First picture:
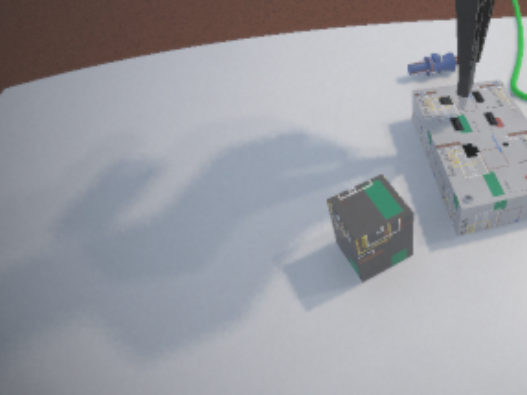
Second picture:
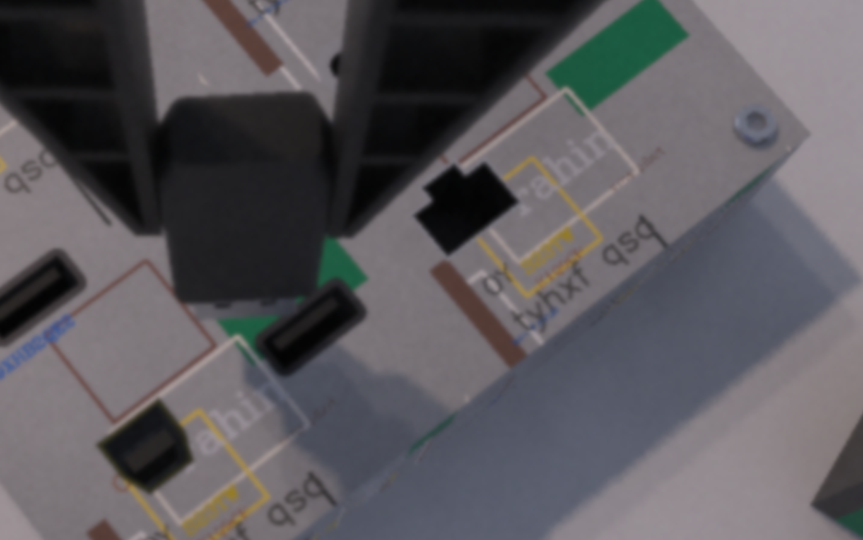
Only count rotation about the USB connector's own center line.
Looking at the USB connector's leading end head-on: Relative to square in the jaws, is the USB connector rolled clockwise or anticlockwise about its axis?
clockwise
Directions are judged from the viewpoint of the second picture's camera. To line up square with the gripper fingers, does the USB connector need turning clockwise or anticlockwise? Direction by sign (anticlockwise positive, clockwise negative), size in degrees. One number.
-4
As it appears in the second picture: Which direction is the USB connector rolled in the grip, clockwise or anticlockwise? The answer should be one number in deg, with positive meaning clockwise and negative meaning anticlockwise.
-4
